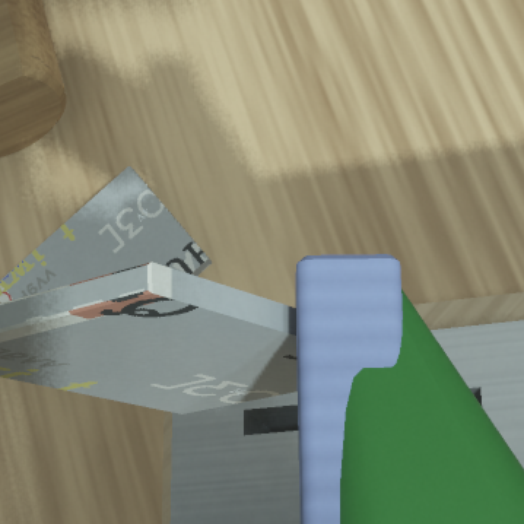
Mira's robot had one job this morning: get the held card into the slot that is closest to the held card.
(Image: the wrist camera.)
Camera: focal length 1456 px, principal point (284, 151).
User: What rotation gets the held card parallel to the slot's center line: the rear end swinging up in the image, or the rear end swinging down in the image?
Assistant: Up

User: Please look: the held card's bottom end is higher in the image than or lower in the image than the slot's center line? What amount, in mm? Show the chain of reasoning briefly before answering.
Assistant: Leading end at (290, 381), slot at (360, 411)
Gap along the axis ≈ 22.7 mm
Pushed straight in, it lands at (359, 439)
Its miss has a component of 28.1 px down in the image
Scale that way ≈ 9.93 px/mm
Offset = 28.1 / 9.93 = 2.8 mm
So: 2.8 mm lower
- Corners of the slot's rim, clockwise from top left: (244, 409), (480, 387), (482, 413), (244, 435)
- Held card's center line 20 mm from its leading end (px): (134, 341)
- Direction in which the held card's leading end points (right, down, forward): [0.59, 0.27, 0.76]
